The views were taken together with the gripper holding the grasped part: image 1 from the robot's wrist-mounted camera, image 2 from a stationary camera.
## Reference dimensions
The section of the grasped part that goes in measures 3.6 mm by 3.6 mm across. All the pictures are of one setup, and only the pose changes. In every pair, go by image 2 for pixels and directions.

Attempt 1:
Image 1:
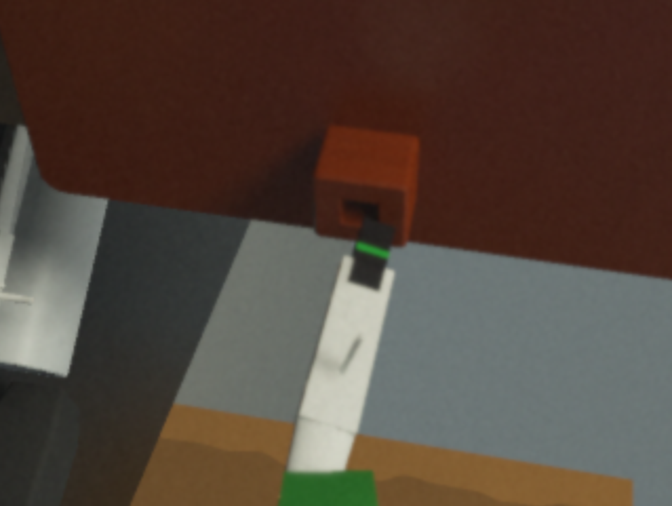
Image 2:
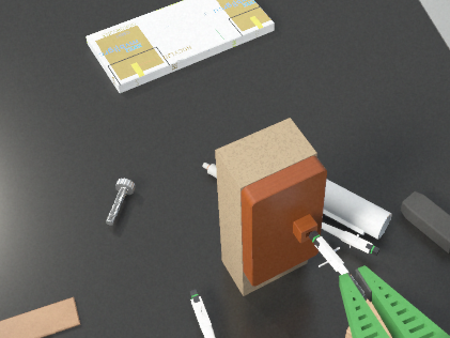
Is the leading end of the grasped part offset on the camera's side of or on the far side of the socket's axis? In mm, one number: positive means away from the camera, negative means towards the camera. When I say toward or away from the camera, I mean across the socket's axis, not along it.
-1.8
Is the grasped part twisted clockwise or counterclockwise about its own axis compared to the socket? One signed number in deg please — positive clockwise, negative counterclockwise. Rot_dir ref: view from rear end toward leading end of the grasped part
14
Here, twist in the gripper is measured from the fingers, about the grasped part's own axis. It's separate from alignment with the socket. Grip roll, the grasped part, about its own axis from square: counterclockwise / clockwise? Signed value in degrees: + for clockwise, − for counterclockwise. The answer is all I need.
16
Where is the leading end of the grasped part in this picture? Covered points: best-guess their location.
[311, 233]
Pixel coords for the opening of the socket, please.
[309, 234]
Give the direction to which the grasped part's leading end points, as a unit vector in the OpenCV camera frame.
[-0.61, -0.63, 0.48]

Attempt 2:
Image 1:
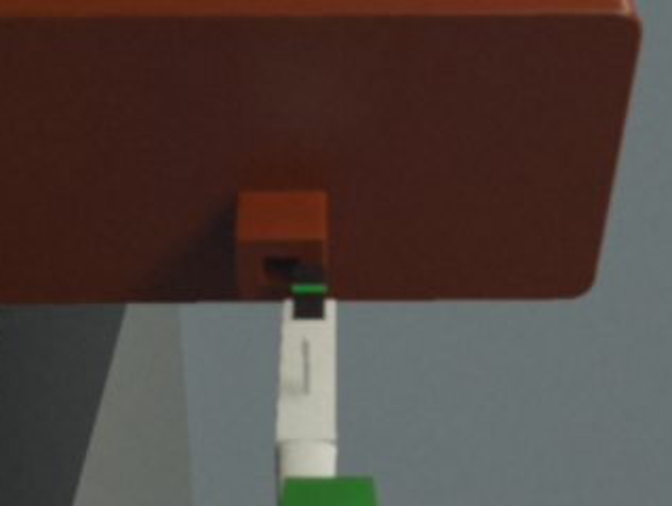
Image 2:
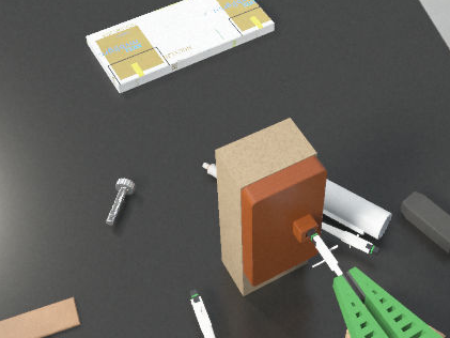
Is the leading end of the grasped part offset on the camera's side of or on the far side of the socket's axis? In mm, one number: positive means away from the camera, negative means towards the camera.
-3.2
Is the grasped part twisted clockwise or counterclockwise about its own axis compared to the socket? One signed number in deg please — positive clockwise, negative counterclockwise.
0
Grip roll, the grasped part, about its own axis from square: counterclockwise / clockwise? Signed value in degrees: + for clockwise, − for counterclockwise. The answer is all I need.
0
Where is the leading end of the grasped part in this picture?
[310, 231]
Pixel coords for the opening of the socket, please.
[309, 234]
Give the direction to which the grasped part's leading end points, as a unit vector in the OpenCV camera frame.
[-0.53, -0.65, 0.55]

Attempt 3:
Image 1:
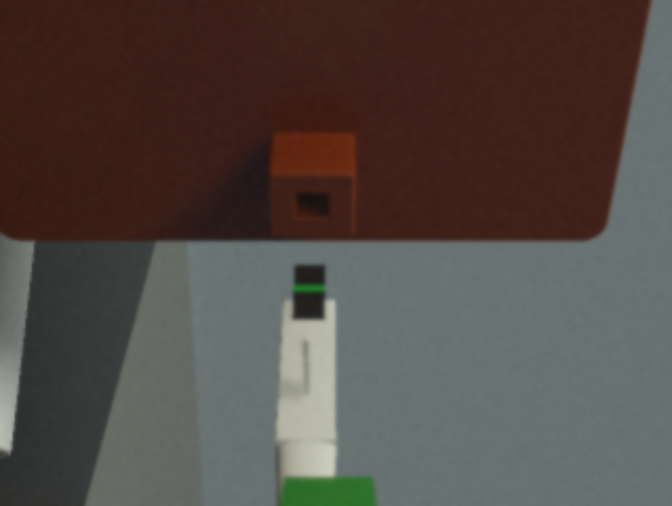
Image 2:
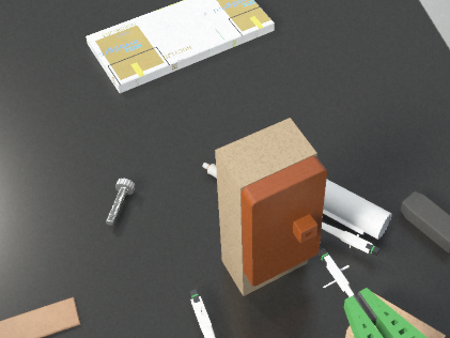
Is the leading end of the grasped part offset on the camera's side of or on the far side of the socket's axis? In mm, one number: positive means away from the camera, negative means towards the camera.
0.0
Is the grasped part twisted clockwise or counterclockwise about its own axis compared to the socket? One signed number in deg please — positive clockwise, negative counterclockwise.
0
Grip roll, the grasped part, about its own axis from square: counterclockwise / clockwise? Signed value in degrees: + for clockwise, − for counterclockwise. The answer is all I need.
0
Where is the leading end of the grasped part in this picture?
[321, 251]
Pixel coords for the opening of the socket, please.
[309, 234]
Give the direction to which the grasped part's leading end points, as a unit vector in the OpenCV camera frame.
[-0.52, -0.64, 0.56]

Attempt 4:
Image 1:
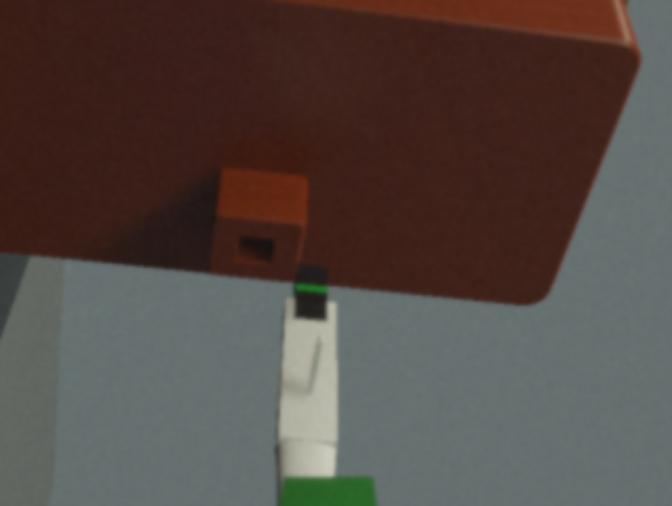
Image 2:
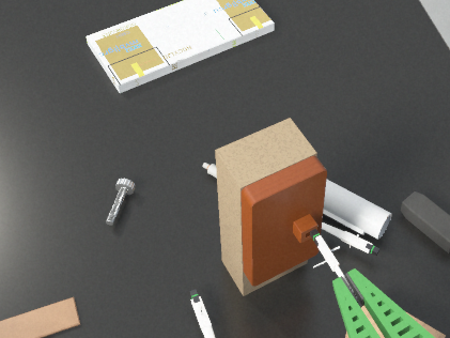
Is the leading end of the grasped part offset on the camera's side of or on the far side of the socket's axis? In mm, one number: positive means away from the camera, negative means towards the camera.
-6.0
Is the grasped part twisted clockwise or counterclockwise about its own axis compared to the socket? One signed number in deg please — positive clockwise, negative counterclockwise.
0
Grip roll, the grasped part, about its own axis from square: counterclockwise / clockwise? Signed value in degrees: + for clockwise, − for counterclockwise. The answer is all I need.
8
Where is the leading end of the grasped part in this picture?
[312, 231]
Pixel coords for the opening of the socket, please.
[309, 234]
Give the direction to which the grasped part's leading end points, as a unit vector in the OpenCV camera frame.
[-0.49, -0.65, 0.57]

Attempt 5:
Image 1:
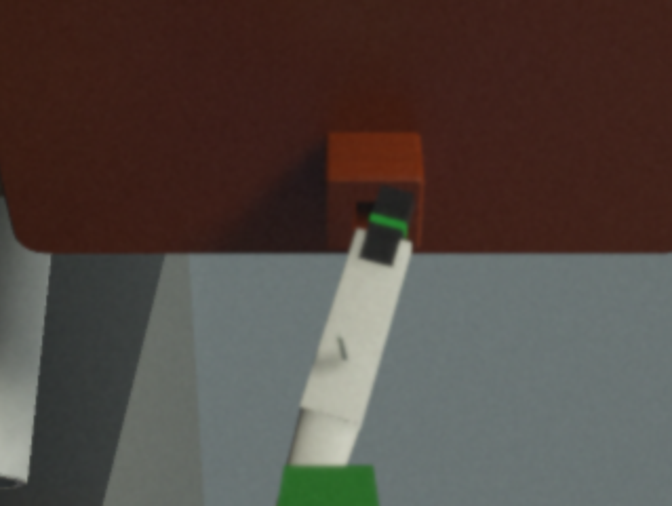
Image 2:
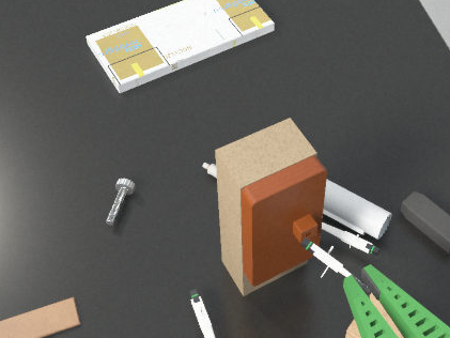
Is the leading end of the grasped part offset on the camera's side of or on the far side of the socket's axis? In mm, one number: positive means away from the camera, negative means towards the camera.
-4.2
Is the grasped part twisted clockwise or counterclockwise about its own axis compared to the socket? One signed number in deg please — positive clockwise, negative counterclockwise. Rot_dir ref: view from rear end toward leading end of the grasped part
0
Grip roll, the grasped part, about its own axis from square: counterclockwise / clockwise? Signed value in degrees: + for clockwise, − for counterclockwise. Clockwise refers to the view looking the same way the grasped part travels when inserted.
5
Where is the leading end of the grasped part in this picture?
[303, 241]
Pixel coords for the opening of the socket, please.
[309, 234]
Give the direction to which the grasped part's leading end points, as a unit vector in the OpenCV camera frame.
[-0.81, -0.58, 0.09]

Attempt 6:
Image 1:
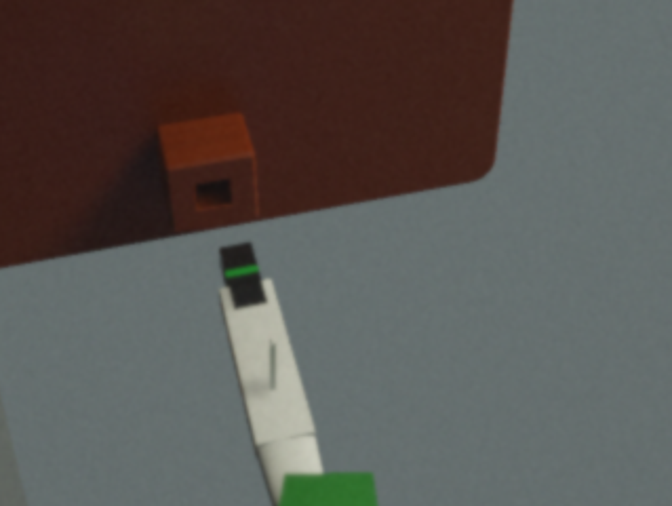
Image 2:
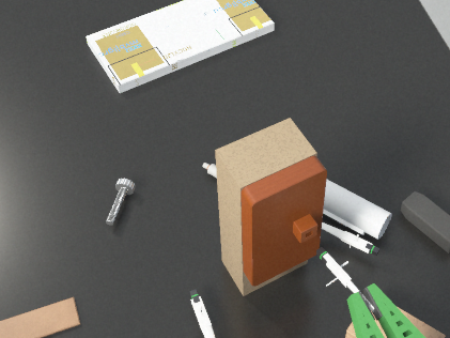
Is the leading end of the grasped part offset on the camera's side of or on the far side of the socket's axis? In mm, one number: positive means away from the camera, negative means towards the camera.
-0.9
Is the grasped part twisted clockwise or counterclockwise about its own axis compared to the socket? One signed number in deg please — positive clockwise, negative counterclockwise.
0
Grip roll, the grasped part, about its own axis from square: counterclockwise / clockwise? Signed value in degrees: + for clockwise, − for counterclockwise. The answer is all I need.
0
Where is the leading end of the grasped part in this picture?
[318, 250]
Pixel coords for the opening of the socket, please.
[309, 234]
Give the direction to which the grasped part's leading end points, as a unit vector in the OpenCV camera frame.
[-0.63, -0.58, 0.51]
